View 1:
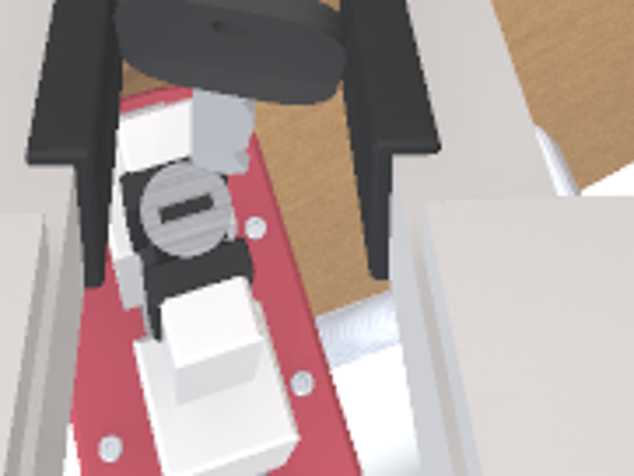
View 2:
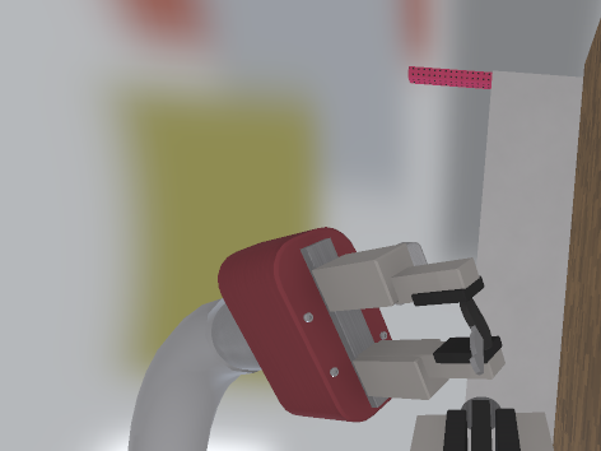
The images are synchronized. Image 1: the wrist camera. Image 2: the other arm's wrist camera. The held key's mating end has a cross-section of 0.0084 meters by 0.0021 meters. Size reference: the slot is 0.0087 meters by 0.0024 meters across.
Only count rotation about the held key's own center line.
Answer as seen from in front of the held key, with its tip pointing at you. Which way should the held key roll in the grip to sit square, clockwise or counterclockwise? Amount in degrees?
clockwise, 12°
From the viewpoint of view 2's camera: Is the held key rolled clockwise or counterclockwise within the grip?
counterclockwise
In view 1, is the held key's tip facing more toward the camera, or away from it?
away
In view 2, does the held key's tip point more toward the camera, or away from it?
toward
